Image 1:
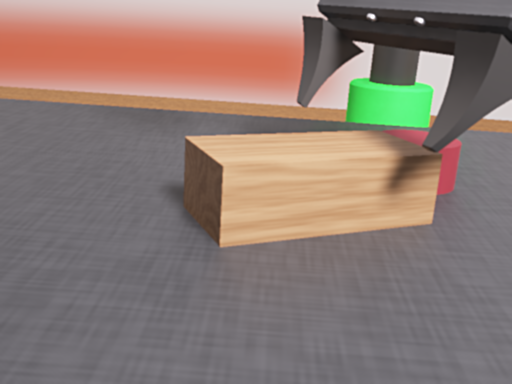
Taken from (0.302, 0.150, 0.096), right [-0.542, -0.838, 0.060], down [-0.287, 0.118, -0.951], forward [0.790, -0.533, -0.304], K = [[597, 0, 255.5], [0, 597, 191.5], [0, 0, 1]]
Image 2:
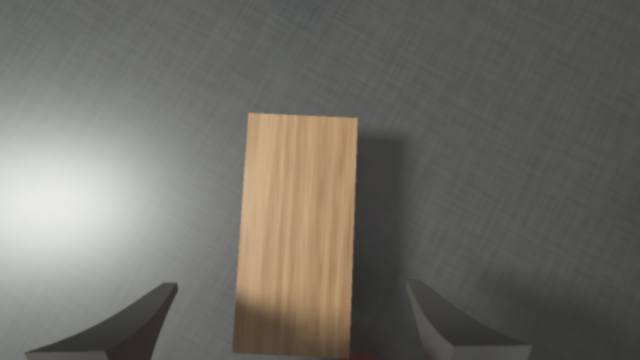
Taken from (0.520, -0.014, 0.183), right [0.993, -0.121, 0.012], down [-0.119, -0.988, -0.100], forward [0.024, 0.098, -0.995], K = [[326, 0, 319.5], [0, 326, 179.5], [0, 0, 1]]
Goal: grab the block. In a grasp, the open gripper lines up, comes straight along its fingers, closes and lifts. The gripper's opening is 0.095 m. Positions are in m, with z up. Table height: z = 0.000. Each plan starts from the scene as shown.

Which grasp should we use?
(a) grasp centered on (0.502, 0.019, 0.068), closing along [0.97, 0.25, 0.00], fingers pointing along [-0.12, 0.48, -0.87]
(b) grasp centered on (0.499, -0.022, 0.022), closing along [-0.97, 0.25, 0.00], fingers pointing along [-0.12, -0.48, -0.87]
(b)
